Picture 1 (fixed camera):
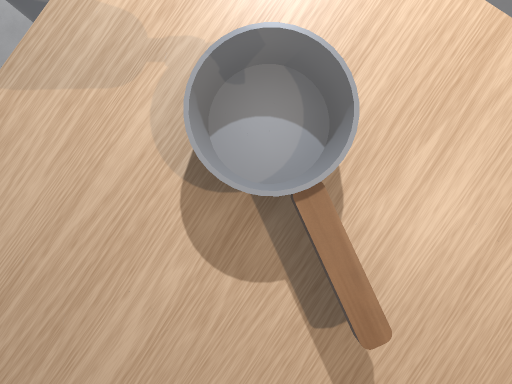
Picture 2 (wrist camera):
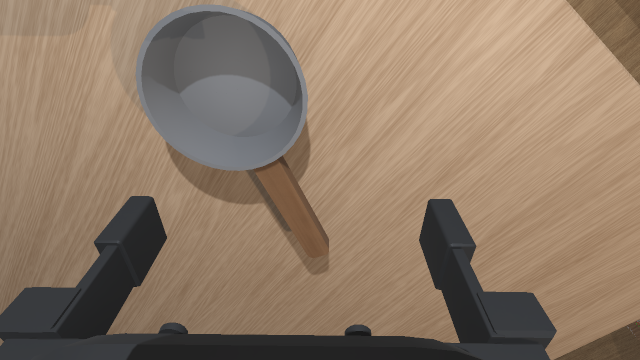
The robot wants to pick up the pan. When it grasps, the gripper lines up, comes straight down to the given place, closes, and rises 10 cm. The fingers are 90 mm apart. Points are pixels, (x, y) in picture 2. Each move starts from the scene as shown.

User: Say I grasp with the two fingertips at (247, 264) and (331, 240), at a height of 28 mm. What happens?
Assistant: It swings in the fingers, since they grip too far from its center of mass.

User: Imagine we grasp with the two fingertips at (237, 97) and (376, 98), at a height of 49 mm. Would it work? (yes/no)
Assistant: no
